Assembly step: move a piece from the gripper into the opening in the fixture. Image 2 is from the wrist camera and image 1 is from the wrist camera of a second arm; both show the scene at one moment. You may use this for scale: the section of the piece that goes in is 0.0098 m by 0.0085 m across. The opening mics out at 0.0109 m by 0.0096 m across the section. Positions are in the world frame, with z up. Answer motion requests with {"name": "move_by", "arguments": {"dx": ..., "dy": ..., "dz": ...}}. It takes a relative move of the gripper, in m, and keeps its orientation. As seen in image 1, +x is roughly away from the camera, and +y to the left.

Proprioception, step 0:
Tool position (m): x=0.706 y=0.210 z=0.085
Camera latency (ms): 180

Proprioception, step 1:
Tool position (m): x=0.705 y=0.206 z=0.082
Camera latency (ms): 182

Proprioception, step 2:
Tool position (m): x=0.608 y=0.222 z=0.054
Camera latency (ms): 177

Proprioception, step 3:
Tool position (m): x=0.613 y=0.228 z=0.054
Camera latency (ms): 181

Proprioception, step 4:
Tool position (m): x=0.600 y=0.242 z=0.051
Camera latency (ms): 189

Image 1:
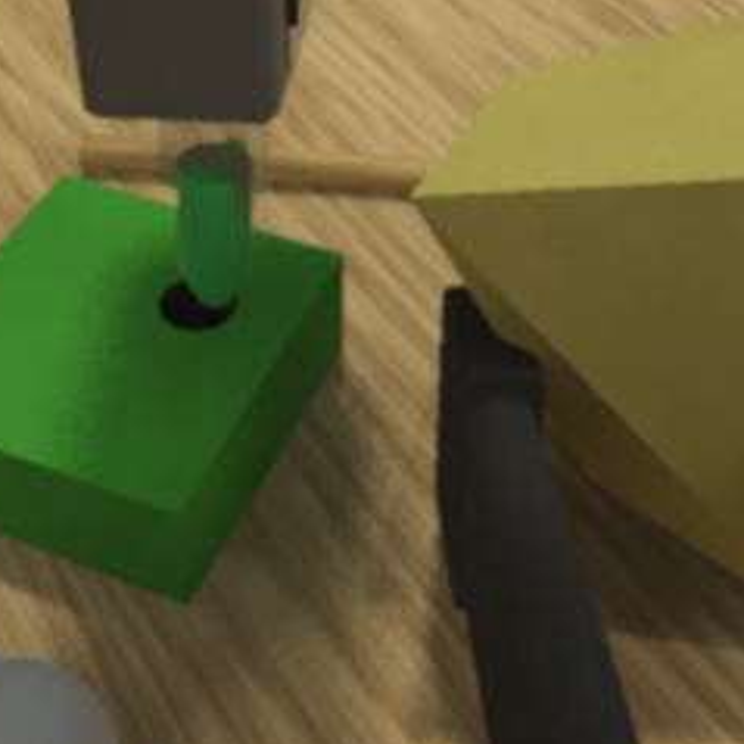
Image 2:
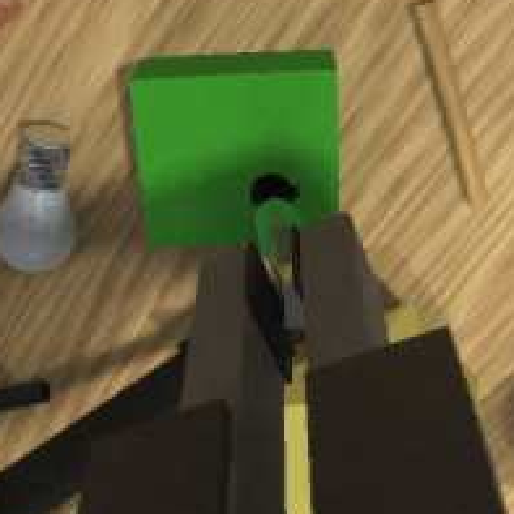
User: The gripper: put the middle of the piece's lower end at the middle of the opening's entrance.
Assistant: {"name": "move_by", "arguments": {"dx": 0.001, "dy": 0.002, "dz": -0.002}}
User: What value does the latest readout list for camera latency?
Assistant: 189 ms
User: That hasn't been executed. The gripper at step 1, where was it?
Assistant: x=0.705 y=0.206 z=0.082
